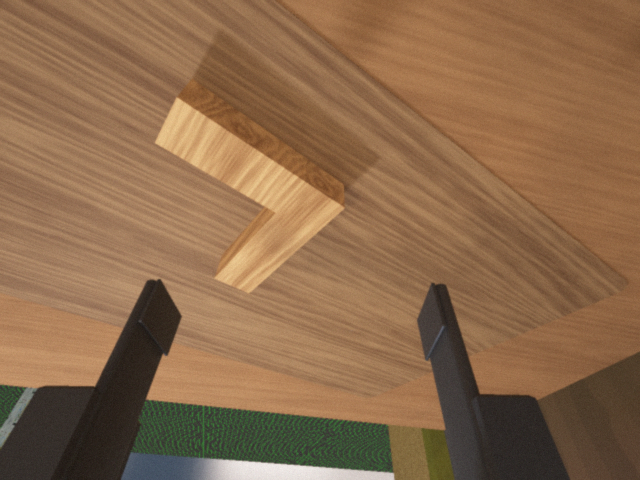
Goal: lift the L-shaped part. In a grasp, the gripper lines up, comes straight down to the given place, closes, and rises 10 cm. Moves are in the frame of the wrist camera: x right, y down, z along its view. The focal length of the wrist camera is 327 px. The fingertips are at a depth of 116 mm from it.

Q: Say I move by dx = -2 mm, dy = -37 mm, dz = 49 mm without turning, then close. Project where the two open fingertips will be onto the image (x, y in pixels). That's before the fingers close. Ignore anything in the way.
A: (211, 207) and (387, 209)

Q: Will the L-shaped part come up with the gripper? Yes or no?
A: Yes
